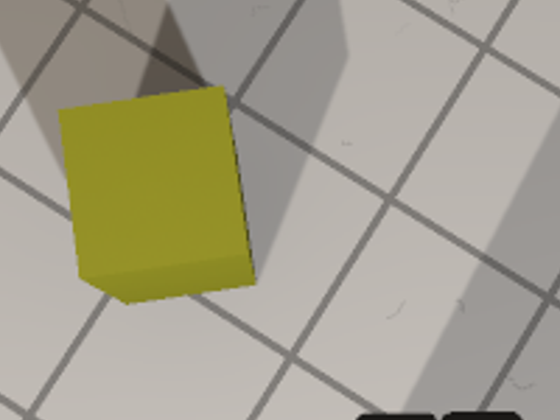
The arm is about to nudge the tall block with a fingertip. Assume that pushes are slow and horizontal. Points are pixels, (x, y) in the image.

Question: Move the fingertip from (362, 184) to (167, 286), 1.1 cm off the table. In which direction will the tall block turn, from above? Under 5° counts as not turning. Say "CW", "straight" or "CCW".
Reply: CW
